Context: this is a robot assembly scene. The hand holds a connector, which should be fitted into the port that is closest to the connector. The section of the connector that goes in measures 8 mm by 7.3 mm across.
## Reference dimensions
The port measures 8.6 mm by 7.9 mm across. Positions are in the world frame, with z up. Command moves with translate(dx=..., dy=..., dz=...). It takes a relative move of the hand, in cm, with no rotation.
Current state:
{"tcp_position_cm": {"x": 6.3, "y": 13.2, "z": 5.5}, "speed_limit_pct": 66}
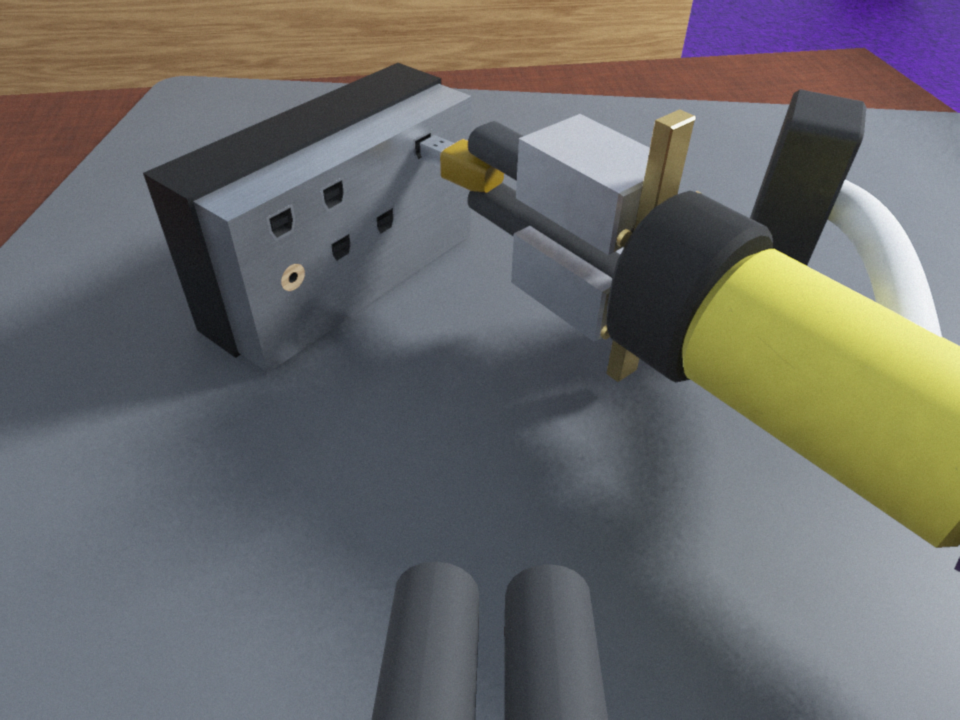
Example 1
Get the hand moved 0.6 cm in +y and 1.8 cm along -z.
translate(dx=0.0, dy=0.6, dz=-1.8)
